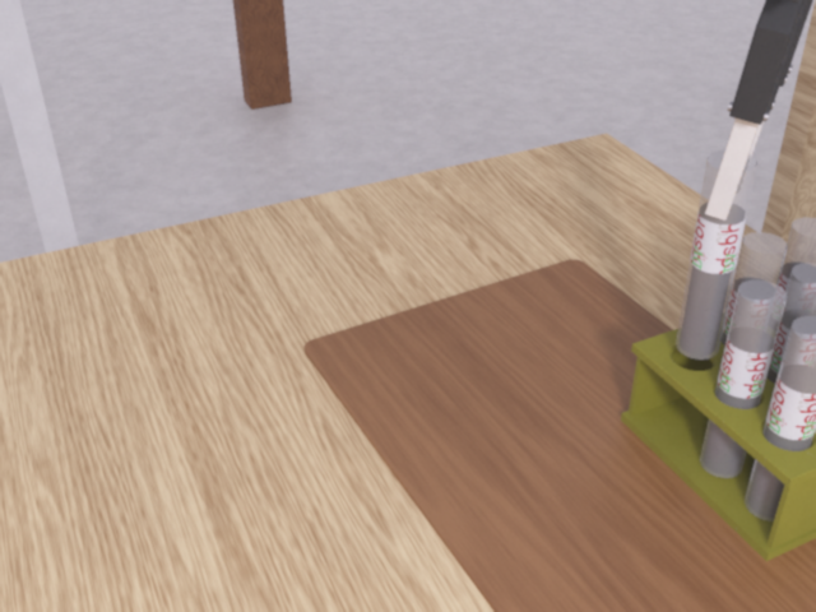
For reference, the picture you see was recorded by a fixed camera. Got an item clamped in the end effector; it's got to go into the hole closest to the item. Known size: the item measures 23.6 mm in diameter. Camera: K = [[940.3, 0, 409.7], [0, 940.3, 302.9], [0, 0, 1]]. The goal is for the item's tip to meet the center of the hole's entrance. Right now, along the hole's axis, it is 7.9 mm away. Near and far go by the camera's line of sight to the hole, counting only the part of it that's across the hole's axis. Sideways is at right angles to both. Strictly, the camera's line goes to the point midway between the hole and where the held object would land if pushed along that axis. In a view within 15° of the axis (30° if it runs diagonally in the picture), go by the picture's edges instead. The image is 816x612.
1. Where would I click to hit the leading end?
[697, 347]

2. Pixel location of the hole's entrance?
[693, 356]

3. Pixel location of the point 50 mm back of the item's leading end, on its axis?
[710, 276]

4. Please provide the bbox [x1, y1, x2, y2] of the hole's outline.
[671, 343, 715, 369]

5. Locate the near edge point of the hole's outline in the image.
[691, 368]

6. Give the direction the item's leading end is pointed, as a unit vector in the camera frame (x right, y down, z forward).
[0.04, 0.79, 0.61]

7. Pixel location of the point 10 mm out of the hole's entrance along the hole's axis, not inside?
[696, 342]

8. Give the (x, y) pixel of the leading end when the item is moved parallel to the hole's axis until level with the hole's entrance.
[694, 358]

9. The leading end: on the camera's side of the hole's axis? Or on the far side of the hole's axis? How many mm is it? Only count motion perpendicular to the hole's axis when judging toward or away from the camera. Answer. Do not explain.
Camera's side, 1 mm

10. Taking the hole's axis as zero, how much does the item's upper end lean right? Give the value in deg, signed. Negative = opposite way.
-1

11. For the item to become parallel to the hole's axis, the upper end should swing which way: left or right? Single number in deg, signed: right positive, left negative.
1

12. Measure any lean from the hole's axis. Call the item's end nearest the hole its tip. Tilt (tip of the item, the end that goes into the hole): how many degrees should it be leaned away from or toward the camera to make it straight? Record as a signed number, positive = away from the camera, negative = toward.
-3°

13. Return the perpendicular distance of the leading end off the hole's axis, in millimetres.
2 mm
